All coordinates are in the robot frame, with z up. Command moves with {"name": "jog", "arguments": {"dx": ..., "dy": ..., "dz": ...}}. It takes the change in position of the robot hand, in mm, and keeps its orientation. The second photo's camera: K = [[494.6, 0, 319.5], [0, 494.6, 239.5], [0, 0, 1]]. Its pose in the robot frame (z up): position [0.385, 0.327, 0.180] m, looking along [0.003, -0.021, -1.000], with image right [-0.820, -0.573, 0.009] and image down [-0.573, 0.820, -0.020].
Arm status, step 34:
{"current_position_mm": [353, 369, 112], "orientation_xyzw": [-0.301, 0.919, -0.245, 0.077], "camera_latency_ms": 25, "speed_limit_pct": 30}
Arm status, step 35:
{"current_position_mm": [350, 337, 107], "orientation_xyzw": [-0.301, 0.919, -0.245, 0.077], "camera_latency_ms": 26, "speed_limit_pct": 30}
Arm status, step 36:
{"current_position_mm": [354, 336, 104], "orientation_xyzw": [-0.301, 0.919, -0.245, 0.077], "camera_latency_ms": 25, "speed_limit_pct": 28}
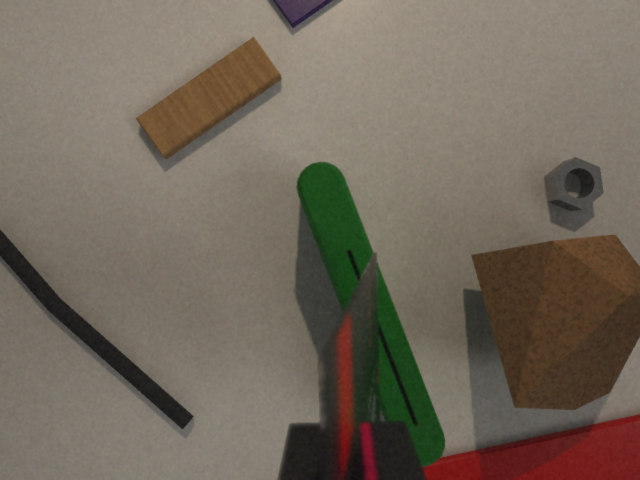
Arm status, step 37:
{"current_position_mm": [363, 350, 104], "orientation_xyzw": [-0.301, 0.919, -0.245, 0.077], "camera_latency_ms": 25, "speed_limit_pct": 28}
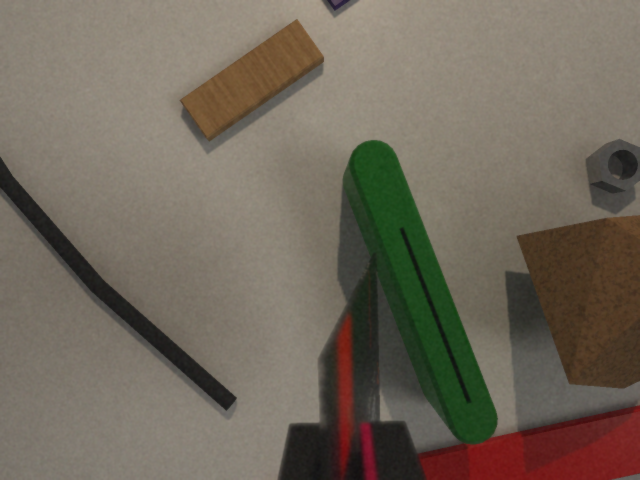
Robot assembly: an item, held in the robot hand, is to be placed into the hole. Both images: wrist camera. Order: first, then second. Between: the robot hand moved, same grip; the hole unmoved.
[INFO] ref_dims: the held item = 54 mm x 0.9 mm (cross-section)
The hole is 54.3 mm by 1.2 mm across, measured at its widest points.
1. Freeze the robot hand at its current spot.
{"name": "jog", "arguments": {"dx": 0, "dy": 0, "dz": 0}}
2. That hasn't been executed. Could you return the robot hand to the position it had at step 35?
{"name": "jog", "arguments": {"dx": -13, "dy": -13, "dz": 3}}
